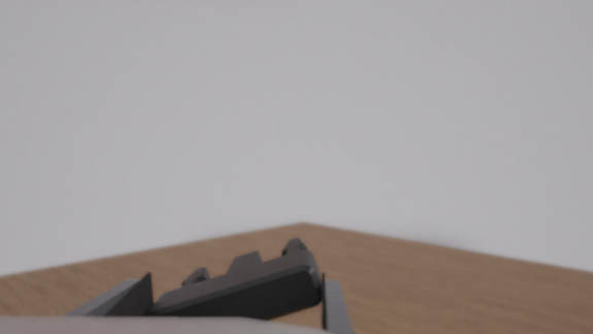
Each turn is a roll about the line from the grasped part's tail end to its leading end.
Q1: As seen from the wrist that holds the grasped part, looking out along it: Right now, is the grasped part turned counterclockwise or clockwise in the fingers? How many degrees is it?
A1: counterclockwise, 18 degrees

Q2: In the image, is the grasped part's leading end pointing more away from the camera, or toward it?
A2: away
